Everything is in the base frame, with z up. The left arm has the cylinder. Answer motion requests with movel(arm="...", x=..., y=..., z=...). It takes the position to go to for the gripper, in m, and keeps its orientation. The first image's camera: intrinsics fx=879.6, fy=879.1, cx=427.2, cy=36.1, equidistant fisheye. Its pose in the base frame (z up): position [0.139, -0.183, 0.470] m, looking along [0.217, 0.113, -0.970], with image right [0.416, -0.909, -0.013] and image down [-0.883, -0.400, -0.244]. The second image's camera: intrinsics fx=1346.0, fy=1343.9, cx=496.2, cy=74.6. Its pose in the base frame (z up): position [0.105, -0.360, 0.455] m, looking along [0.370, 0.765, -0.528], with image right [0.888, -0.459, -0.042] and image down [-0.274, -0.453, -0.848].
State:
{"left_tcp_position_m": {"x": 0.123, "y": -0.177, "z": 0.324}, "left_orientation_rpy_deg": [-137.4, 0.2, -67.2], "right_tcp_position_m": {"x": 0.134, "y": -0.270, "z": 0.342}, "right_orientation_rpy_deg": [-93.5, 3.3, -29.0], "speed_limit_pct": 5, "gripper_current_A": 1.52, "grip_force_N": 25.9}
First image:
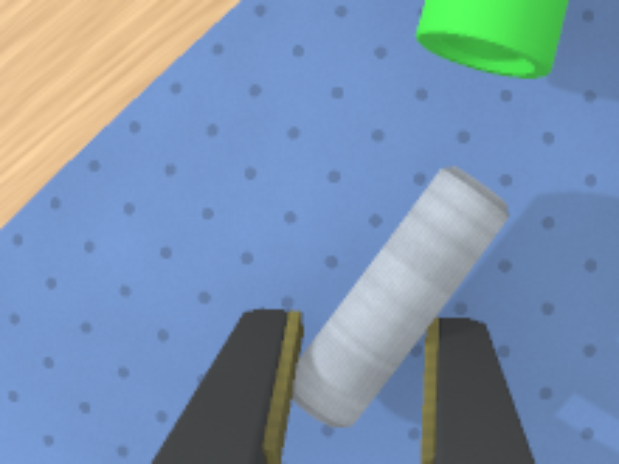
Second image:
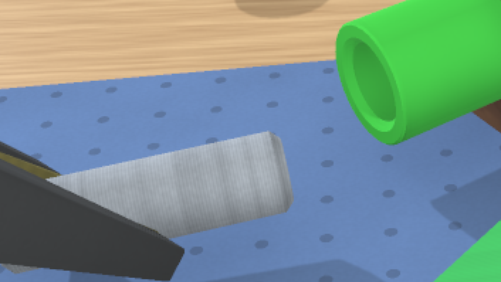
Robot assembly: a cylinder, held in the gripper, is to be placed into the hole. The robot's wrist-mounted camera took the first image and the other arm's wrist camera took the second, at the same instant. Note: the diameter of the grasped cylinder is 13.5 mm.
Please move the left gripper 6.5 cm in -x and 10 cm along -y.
movel(arm="left", x=0.058, y=-0.277, z=0.324)
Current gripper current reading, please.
1.52 A
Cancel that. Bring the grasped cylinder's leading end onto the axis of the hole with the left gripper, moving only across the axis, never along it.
movel(arm="left", x=0.122, y=-0.172, z=0.330)
